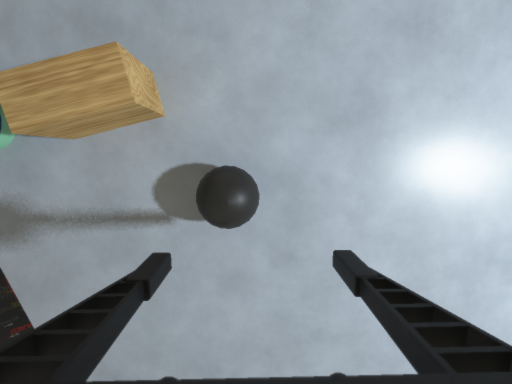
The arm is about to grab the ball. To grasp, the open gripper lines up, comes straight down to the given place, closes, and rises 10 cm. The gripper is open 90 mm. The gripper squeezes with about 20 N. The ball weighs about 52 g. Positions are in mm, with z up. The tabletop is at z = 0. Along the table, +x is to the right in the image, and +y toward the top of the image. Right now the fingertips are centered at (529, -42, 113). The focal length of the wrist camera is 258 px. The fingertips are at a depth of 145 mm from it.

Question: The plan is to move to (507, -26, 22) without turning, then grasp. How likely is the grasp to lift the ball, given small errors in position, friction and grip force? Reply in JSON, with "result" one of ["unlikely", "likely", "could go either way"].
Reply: {"result": "likely"}
